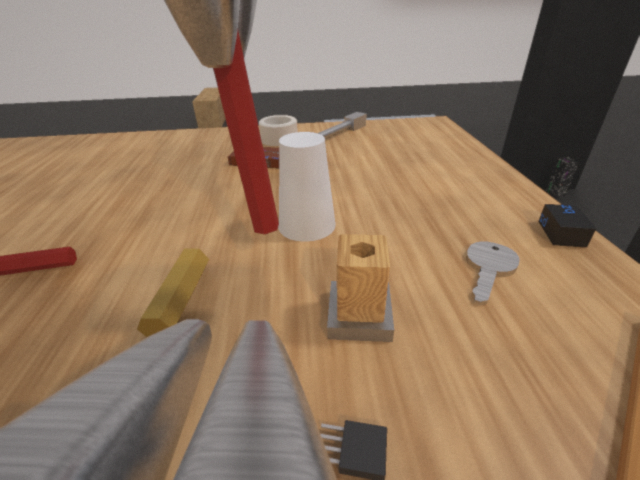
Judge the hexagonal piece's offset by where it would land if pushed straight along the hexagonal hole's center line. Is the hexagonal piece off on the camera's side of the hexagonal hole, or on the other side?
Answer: the other side
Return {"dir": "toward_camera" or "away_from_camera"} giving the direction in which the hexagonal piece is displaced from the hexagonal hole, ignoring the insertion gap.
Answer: {"dir": "away_from_camera"}
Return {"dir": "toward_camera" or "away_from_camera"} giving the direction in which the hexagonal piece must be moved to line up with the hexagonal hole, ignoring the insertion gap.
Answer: {"dir": "toward_camera"}
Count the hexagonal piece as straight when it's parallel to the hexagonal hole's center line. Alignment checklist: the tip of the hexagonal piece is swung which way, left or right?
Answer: right
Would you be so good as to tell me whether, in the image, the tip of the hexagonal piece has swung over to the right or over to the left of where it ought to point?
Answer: It has swung 6° over to the right.
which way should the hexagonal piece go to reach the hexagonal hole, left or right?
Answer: right
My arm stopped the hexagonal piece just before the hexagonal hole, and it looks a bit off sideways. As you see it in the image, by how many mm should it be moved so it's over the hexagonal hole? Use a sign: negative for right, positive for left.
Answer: -38.8 mm
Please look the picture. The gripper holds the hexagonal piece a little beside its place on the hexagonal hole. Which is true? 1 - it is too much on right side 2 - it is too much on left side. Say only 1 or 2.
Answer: 2
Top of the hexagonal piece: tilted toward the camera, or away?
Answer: Away
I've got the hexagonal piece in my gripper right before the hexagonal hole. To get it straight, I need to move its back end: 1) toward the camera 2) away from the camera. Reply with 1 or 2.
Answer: 1
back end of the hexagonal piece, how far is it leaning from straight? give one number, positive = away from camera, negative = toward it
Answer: +6°
